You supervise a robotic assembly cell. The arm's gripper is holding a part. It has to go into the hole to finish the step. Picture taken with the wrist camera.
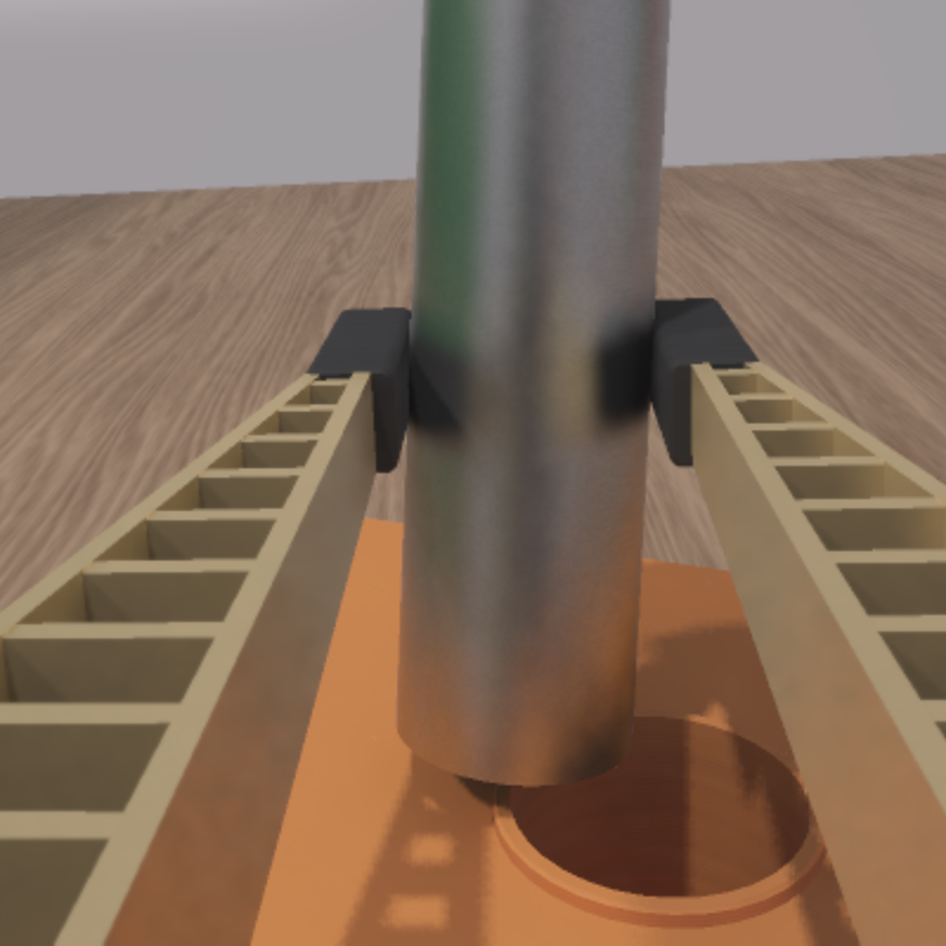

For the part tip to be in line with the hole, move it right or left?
Right
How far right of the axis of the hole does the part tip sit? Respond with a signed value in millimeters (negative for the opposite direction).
-15.9
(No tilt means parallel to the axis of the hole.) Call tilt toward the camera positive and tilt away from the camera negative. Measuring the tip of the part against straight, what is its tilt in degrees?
+7°
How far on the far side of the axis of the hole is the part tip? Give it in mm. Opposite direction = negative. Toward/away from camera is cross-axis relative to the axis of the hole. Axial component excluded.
7.6
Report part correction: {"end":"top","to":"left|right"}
{"end":"top","to":"left"}
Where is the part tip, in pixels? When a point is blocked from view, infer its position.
(513,726)
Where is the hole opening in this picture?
(656,796)
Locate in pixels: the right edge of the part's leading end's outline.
(632,737)
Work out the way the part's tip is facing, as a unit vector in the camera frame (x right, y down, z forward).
[-0.04, 1.00, 0.07]
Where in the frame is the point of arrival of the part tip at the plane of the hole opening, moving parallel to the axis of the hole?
(514,754)
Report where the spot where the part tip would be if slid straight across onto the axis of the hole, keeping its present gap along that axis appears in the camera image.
(655,767)
